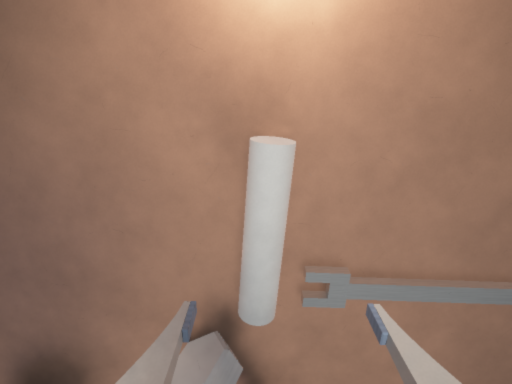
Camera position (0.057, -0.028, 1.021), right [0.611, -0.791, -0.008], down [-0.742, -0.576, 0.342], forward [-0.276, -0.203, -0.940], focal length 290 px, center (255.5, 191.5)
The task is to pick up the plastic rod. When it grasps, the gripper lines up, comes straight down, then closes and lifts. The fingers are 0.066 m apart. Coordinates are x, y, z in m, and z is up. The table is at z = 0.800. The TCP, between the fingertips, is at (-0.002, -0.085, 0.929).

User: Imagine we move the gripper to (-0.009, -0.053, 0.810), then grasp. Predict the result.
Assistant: A finger hits the plastic rod on the way in.

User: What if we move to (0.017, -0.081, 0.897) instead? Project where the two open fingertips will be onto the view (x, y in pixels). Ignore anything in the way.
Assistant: (225, 228) and (364, 230)
